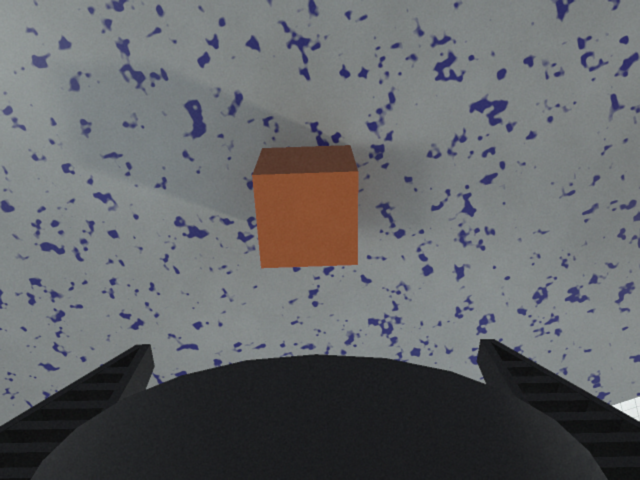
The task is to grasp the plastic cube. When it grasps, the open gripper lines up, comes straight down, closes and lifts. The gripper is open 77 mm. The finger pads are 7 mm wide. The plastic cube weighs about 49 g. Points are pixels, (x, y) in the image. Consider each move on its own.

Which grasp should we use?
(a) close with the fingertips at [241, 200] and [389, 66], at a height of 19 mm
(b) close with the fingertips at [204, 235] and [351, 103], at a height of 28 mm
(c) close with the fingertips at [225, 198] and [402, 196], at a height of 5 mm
(c)

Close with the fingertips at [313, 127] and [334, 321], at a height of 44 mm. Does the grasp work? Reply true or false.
false

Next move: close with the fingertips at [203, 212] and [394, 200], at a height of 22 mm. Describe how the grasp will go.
It's held firmly, and lifts cleanly.

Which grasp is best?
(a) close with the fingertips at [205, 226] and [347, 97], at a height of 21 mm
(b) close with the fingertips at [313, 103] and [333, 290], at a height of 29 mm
(b)

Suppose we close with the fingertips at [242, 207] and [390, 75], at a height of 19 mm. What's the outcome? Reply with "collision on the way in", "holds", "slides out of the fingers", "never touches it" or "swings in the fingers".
slides out of the fingers
